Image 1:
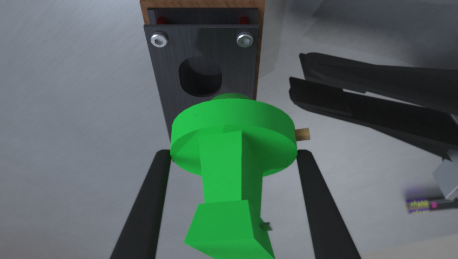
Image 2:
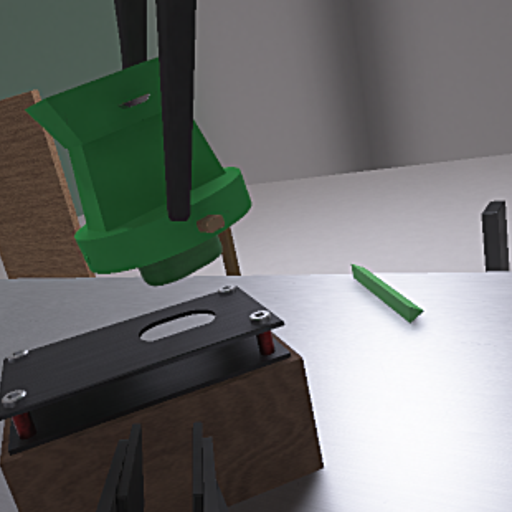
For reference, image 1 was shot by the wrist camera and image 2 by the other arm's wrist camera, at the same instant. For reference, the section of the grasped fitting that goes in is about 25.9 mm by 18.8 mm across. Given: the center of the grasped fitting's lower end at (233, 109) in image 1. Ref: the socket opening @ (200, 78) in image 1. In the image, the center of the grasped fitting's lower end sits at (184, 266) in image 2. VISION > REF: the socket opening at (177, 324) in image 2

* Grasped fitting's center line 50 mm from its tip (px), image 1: (235, 234)
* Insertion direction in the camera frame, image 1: [0.00, -0.81, 0.59]
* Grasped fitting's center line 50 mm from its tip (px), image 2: (115, 100)
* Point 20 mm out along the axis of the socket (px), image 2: (162, 267)
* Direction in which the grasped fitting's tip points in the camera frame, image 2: [0.34, 0.87, 0.36]
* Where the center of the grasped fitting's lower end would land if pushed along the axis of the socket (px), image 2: (201, 333)
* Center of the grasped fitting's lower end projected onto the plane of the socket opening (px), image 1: (232, 70)

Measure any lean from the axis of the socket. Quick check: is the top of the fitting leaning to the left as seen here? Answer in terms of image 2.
Yes.

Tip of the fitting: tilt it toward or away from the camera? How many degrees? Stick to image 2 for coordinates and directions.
Toward, 1.7°

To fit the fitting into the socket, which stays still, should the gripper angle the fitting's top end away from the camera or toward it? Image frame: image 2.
Angle the top end 1.7 degrees away from the camera.

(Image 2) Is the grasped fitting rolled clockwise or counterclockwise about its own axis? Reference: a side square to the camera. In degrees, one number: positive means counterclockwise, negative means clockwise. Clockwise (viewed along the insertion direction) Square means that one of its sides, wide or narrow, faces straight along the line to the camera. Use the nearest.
22.6

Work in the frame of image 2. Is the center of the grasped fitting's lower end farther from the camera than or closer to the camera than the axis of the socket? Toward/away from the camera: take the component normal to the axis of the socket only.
Closer

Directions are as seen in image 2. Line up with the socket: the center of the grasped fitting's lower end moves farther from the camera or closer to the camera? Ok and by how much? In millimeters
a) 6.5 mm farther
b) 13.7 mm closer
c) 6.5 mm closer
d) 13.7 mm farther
d

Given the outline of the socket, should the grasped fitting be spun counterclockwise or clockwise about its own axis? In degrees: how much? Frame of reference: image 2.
Clockwise, 14.8 deg

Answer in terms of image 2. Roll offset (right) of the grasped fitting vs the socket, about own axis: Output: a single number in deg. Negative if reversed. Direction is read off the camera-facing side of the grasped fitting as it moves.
14.8

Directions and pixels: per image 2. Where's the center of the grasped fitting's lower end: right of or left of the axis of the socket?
Right

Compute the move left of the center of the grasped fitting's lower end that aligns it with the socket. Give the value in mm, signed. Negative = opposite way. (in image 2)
6.8

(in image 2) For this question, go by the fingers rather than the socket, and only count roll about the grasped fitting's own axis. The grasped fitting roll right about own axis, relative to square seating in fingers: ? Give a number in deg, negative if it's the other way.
14.8
